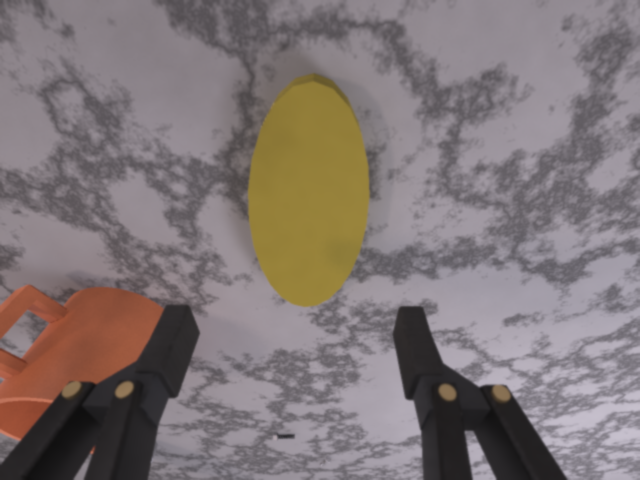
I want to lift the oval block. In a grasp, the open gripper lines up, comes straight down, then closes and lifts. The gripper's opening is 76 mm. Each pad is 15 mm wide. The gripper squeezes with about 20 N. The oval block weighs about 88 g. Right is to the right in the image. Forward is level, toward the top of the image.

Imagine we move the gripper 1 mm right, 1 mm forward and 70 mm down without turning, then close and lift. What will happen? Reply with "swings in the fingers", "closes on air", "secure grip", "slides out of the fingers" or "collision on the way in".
secure grip
